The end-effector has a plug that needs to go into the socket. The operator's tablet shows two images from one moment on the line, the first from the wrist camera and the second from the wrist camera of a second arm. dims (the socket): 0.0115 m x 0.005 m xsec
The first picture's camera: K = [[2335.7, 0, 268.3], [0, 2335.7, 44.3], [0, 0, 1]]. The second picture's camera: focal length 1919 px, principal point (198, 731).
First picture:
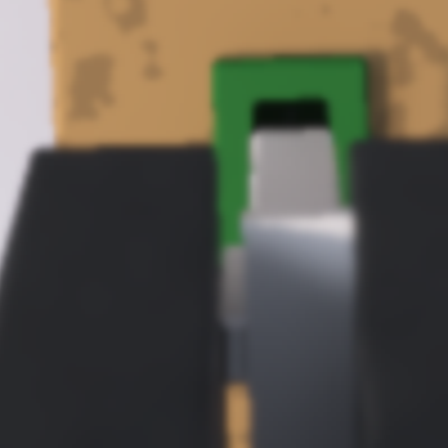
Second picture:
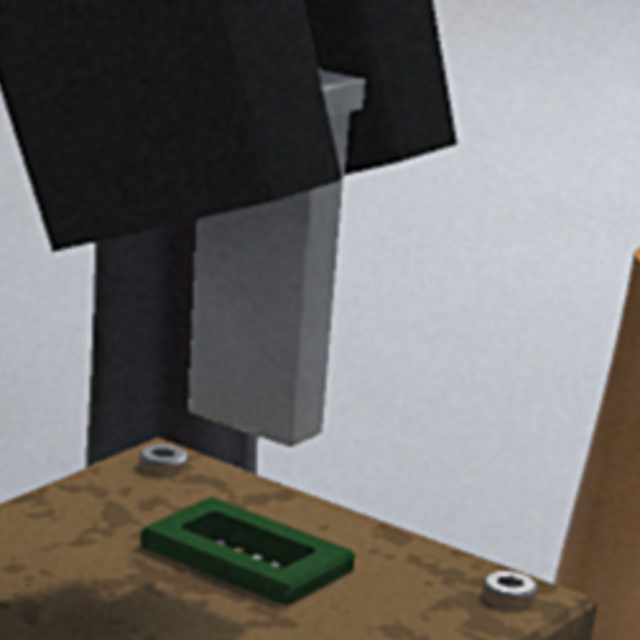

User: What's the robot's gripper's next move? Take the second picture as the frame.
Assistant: It's lined up and straight, so push it straight in.
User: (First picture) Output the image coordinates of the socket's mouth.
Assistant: (293, 188)
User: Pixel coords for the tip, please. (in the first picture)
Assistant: (294, 223)
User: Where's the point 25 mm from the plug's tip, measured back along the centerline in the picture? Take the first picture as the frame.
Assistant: (299, 333)
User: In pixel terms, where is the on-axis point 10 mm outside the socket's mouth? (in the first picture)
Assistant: (294, 221)
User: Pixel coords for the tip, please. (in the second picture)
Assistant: (254, 423)
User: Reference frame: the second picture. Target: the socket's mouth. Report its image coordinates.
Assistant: (247, 538)
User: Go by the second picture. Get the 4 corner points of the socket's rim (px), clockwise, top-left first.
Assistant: (177, 526), (214, 509), (319, 550), (283, 568)
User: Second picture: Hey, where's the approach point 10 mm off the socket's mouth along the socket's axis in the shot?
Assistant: (254, 429)
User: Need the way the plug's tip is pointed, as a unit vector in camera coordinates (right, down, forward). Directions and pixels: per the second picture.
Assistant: [-0.04, 0.85, 0.52]
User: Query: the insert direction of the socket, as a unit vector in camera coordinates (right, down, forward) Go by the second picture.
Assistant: [-0.04, 0.85, 0.52]
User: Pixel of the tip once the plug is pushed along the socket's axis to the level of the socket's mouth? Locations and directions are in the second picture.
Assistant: (247, 538)
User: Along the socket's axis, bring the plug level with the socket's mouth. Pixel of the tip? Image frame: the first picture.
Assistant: (293, 188)
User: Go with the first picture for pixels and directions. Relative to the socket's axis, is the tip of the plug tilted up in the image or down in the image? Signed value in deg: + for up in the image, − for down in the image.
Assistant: 0.0
